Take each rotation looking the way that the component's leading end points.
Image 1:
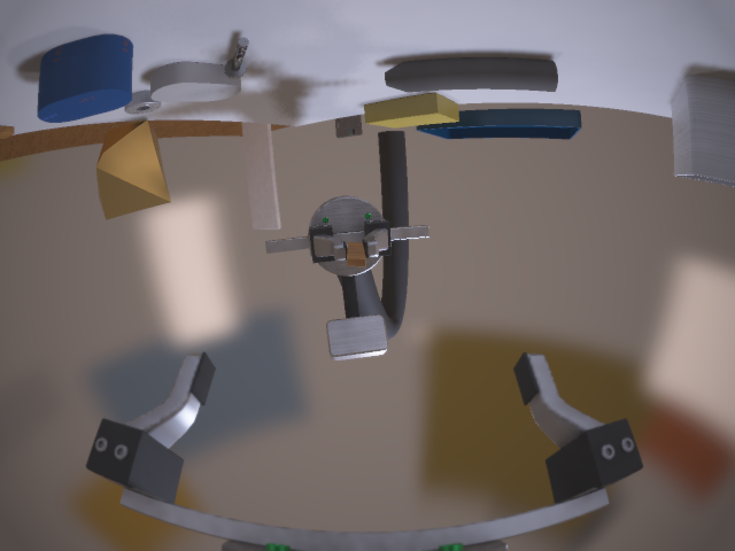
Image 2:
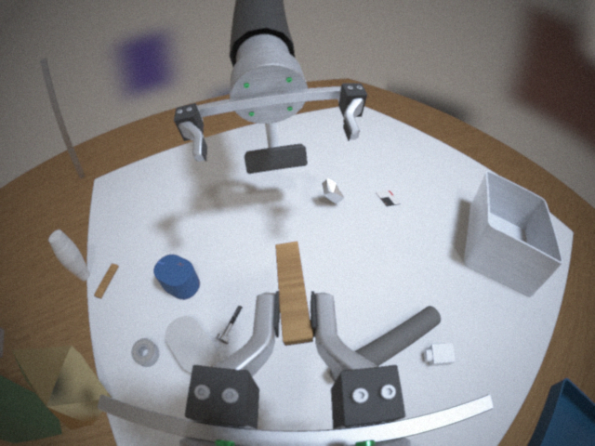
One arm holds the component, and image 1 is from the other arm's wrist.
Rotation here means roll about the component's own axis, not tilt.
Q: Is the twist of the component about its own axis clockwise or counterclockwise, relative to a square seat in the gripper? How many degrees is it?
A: 7 degrees counterclockwise
